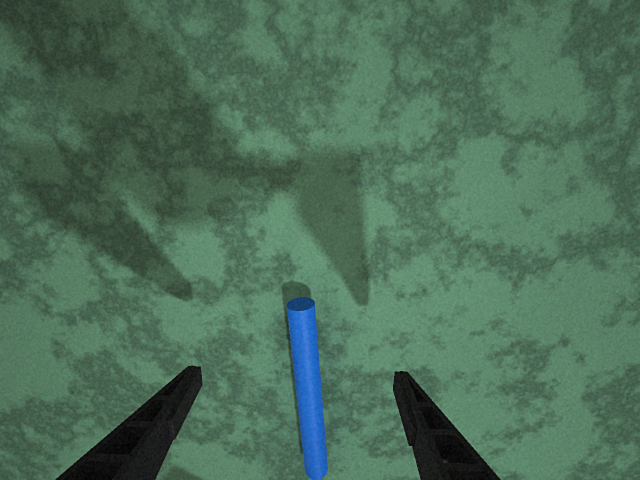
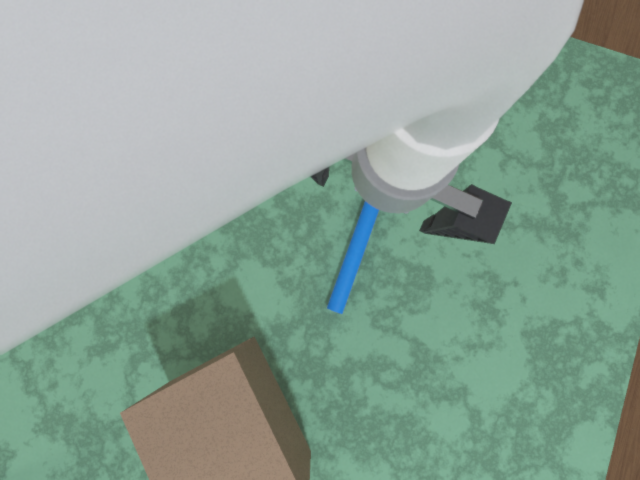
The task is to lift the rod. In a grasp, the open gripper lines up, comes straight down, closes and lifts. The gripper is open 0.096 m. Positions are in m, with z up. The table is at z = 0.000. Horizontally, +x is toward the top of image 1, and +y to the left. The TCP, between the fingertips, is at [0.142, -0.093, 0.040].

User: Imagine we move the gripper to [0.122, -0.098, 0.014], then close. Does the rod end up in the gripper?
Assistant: No

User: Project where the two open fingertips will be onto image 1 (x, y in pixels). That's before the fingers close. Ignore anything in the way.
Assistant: [230, 372] and [390, 376]
